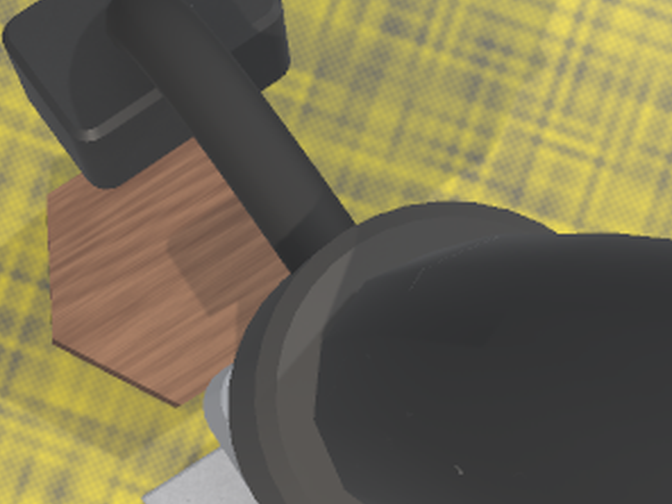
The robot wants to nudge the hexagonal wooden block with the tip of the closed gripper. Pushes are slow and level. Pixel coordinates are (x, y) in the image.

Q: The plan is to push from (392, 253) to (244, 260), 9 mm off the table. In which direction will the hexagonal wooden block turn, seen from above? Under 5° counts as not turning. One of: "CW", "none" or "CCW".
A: none
